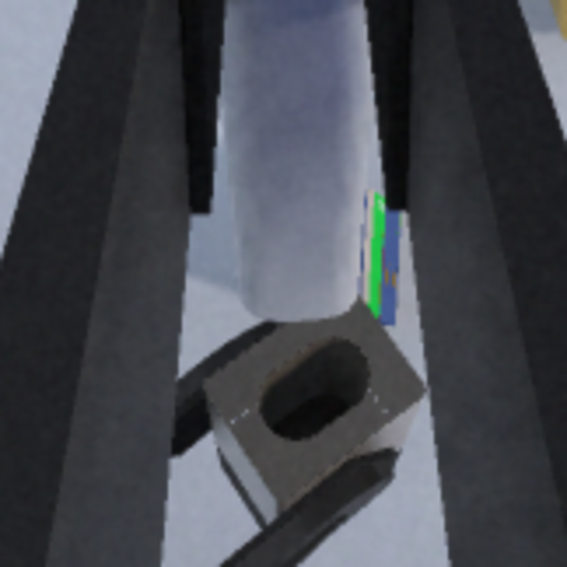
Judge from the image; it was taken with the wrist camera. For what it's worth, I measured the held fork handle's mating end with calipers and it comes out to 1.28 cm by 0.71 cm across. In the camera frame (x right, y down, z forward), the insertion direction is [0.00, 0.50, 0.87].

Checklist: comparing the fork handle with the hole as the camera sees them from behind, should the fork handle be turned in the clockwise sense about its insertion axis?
No

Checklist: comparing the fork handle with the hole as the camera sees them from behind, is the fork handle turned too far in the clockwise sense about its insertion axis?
Yes

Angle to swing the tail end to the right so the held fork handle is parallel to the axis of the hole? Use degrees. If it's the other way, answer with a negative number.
1

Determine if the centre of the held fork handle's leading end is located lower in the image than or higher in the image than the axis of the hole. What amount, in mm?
higher, 3 mm

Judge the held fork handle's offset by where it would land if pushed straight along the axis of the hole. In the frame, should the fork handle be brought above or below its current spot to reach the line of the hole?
Below

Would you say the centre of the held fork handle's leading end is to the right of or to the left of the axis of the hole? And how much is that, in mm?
left, 2 mm

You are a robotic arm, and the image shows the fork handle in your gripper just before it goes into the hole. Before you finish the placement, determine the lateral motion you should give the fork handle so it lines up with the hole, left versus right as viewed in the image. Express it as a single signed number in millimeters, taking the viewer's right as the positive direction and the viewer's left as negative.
+2 mm

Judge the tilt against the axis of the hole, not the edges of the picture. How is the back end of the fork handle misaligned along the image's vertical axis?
Tilted up

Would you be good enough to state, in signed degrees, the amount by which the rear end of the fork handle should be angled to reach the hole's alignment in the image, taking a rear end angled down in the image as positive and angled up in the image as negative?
+8°
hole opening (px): (314, 388)
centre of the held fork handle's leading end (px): (298, 302)
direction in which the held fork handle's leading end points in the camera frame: [0.01, 0.62, 0.79]
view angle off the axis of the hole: 12°

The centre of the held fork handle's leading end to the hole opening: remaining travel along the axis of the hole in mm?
Hard to tell when looking along the axis: about 14 to 34 mm. A side view would settle it.
